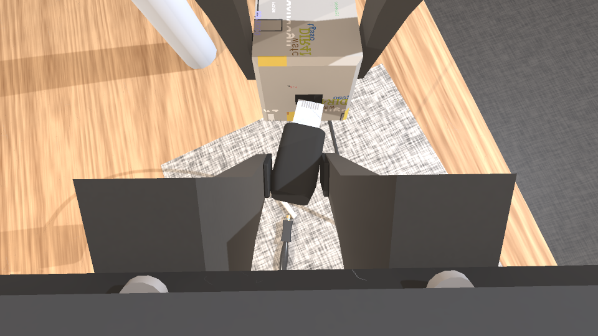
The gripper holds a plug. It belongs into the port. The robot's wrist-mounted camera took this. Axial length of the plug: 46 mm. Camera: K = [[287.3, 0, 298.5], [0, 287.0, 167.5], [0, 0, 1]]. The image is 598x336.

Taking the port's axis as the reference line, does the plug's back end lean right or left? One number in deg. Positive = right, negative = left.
-12
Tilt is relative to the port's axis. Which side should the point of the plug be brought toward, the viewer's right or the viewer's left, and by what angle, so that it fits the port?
The viewer's left, 12°
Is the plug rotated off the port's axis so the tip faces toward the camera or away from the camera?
away
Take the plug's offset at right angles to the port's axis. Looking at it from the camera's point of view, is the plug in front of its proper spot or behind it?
behind
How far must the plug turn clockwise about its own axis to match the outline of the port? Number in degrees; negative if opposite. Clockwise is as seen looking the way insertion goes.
-5
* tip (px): (310, 106)
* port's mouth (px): (308, 99)
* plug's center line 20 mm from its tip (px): (302, 142)
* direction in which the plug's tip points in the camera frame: [0.19, -0.87, 0.45]
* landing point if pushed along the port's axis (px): (310, 101)
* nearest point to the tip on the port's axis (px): (309, 103)
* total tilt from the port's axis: 12°
